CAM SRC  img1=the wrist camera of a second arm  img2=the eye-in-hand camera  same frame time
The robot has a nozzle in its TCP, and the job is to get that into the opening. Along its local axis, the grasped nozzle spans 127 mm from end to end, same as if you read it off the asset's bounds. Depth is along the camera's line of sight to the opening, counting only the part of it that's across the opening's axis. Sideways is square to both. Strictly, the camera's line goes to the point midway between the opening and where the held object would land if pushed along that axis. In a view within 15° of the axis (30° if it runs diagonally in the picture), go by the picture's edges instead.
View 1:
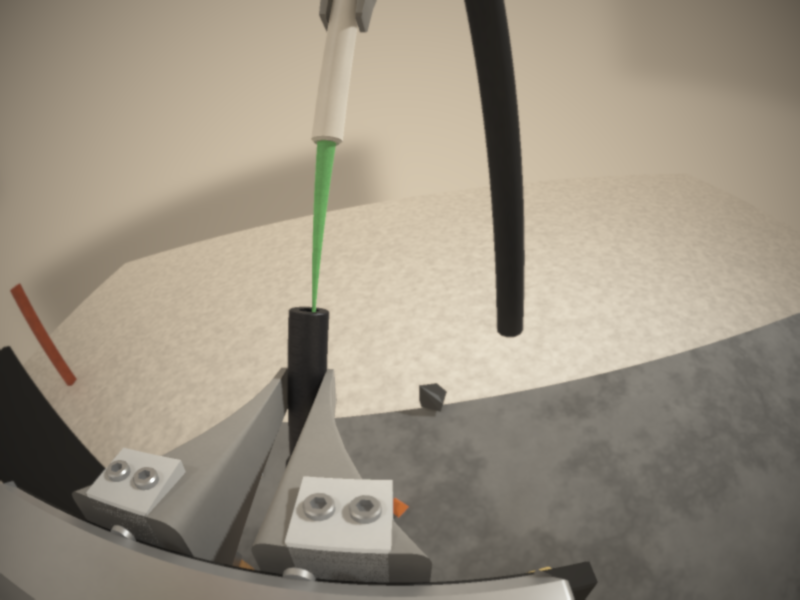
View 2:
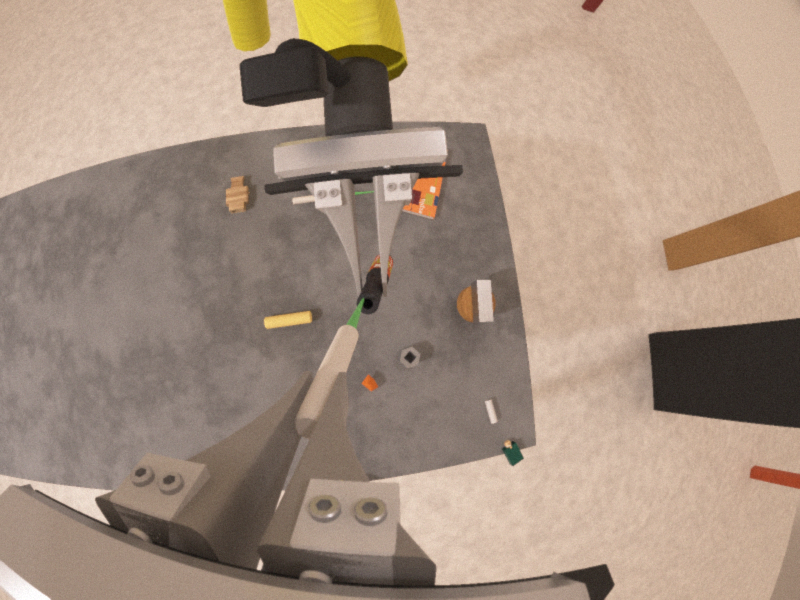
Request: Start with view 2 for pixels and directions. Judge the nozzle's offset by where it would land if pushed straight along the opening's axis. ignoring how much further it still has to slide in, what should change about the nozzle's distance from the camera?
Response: make it farther
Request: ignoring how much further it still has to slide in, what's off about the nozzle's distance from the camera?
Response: it's too close
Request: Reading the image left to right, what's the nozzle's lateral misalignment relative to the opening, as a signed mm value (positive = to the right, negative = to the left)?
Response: -3.6 mm
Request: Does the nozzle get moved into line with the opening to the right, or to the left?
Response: right
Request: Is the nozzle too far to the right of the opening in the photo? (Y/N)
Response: N
